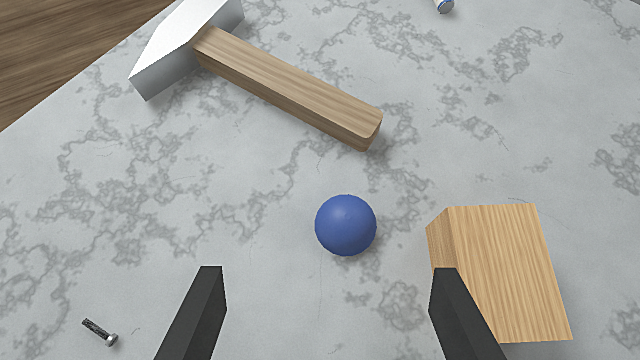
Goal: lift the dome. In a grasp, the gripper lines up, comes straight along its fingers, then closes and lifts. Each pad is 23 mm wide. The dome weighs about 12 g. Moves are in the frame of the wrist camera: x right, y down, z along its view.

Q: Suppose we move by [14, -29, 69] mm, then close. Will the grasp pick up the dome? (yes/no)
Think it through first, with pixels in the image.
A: Open fingertips: [277, 206] and [418, 207]
Their height above the table: 28 mm
Way in: clear.
The fingers overlap it by 2 mm from their tips.
They meet a corner or a slope.
That's too steep for friction to hold.
Answer: no

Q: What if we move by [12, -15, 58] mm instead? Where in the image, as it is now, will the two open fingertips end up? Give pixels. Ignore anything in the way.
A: [271, 231] and [420, 232]

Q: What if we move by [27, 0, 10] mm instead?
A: [289, 280] and [482, 281]

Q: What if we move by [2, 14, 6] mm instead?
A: [232, 313] and [430, 315]

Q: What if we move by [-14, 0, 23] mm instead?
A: [208, 273] and [386, 274]
